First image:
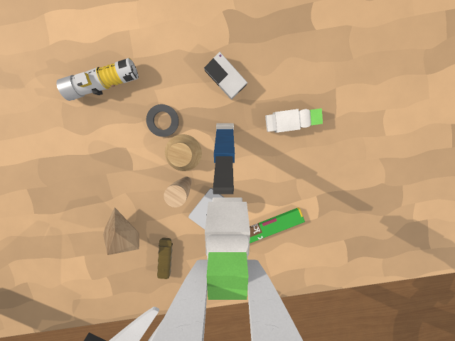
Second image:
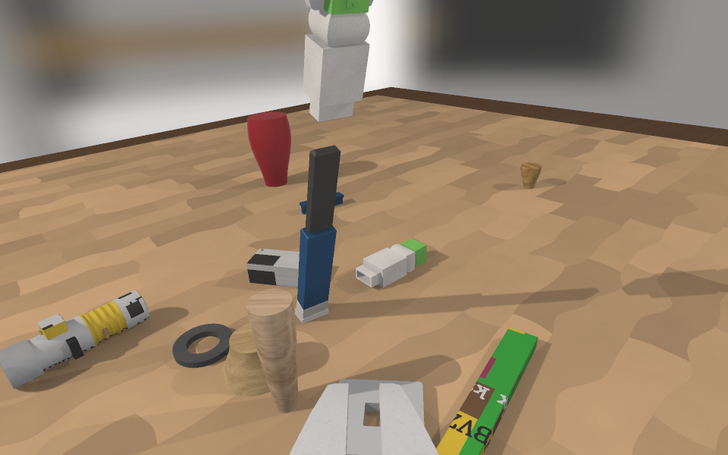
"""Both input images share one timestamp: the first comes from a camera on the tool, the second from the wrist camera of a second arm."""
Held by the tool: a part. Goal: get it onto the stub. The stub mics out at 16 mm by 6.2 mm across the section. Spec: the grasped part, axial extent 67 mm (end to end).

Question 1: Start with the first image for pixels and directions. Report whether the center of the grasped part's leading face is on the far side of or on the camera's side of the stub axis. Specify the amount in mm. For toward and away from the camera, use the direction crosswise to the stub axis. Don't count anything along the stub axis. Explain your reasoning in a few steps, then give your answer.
The first image: leading end at (227, 203), stub at (223, 192)
The second image: leading end at (331, 114), stub at (325, 148)
Let g be the gap along the axis, d the offset away from the first image's camera, and s the offset to the right in the first image
s ≈ 3.1 mm
In the first image it looks 7.8 mm out along the axis: 0.55 g + 0.84 d - 0.01 s = 7.8
In the second image it looks 17.9 mm out along the axis: 0.84 g - 0.47 d + 0.27 s = 17.9
Solving: g = 18.7 mm, d = -2.9 mm
Final answer: camera's side, 2.9 mm
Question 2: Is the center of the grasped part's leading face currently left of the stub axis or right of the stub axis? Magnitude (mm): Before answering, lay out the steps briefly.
Leading end at (227, 203), stub at (223, 192)
Gap along the axis ≈ 18.7 mm
Pushed straight on, it lands at (227, 189)
Its miss has a component of 4.1 px right
Scale that way ≈ 1.31 px/mm
Offset = 4.1 / 1.31 = 3.1 mm
Final answer: right, 3.1 mm
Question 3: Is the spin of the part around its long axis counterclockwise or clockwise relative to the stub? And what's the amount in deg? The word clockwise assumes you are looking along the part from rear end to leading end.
counterclockwise, 1°
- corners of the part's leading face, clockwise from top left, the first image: (212, 197), (242, 197), (241, 209), (213, 209)
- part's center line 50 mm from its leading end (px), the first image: (227, 260)
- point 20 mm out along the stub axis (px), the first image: (222, 207)
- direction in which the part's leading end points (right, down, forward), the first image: [0.00, -0.47, 0.88]
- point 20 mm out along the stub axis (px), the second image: (328, 115)
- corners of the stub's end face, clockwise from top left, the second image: (313, 149), (334, 145), (337, 148), (316, 152)
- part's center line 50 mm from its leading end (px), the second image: (339, 13)
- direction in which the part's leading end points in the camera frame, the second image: [-0.13, 0.73, 0.67]
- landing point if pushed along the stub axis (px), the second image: (328, 145)
